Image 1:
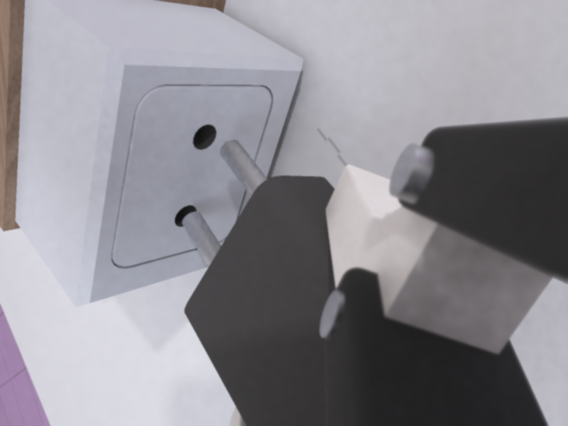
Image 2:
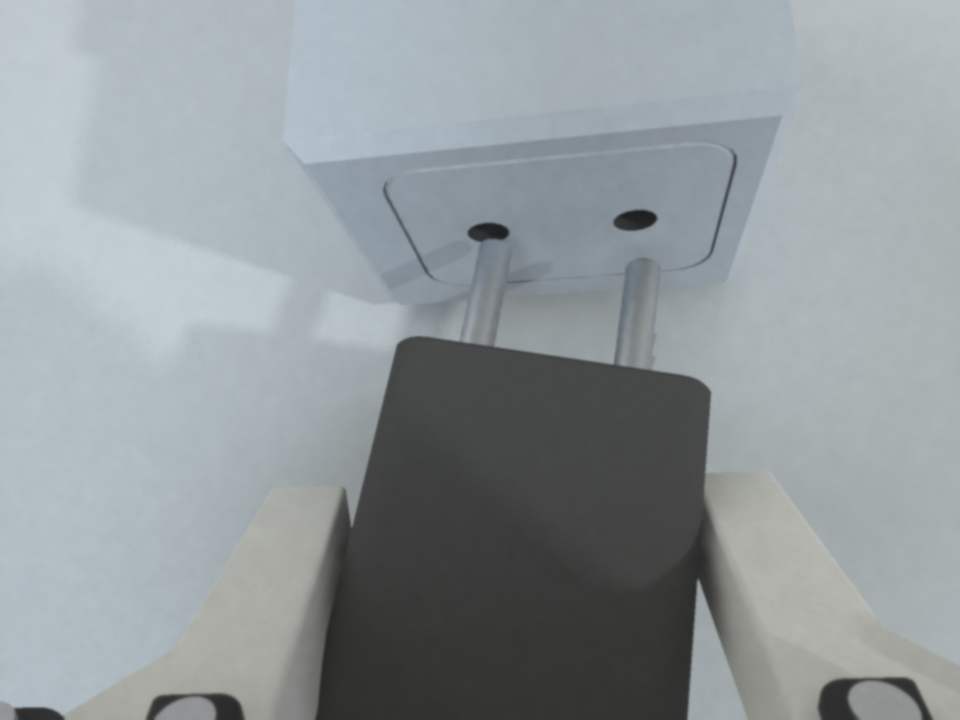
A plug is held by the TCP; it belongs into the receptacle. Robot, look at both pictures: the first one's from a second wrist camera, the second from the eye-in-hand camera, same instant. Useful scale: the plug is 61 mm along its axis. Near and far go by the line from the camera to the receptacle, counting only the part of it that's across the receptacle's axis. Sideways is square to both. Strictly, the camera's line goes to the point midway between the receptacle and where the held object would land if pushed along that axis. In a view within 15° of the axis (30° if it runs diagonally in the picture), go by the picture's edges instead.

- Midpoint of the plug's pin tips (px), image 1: (208, 183)
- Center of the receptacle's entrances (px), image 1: (194, 178)
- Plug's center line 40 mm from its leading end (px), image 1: (320, 346)
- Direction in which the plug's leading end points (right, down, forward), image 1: [-0.53, -0.69, 0.49]
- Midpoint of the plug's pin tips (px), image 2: (569, 254)
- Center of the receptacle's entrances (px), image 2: (560, 226)
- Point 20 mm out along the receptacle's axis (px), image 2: (567, 373)
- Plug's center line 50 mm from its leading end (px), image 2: (504, 665)
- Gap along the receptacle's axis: 0.004 m
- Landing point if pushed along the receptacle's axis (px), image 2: (568, 228)
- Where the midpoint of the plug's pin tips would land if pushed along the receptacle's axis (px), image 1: (197, 174)
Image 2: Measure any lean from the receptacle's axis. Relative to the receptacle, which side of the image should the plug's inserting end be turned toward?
Left
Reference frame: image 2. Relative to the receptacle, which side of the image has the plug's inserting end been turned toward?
Right
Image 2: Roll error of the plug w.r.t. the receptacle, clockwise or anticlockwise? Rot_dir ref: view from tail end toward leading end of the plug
Clockwise
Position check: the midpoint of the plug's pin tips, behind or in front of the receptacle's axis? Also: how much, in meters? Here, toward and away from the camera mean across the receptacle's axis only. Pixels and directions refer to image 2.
Behind, 0.001 m
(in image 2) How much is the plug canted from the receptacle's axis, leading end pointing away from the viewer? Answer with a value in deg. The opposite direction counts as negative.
5
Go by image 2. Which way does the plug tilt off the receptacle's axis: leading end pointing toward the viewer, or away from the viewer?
Away
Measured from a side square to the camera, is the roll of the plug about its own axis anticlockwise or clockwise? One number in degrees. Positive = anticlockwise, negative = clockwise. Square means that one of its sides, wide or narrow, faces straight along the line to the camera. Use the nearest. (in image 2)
1
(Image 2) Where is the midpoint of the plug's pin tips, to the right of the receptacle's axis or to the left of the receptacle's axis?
Right
